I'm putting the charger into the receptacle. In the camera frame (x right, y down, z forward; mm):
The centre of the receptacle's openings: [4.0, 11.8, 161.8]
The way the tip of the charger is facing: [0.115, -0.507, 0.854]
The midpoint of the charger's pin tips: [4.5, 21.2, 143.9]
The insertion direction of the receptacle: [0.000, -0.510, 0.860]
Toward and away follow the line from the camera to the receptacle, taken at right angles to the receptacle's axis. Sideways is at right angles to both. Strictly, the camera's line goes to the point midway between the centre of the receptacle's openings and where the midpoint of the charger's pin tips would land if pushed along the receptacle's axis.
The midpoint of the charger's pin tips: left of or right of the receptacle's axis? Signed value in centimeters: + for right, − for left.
+0.05
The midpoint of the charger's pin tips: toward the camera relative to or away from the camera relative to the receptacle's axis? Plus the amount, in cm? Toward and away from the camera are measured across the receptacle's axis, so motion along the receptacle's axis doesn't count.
0.10 cm toward
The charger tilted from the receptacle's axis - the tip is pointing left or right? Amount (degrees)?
7° right
